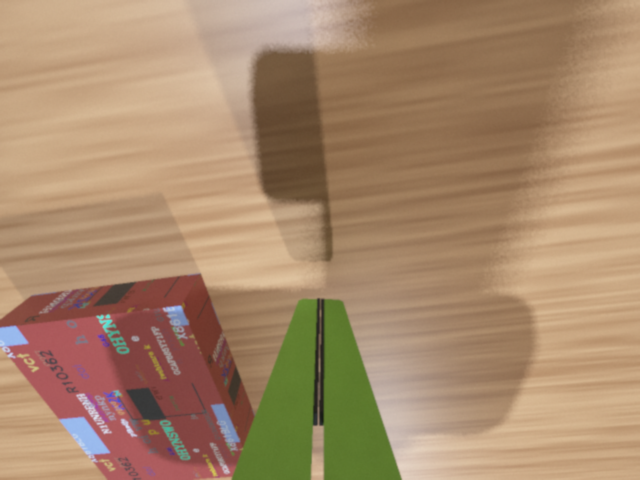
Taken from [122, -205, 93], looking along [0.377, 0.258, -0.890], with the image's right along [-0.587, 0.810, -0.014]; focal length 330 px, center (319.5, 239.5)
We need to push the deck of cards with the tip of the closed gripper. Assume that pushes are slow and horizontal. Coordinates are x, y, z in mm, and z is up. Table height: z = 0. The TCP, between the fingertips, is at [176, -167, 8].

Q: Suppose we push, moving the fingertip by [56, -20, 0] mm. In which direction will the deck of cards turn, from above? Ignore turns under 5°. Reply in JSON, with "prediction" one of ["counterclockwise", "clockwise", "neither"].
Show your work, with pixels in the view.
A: The push goes from [320, 303] to [187, 375].
In the view, it goes mostly left.
The center of mass is at [151, 391].
The push's line passes through the center of mass.
Pushing left, through the center of mass, slides it with almost no turn.
Answer: {"prediction": "neither"}
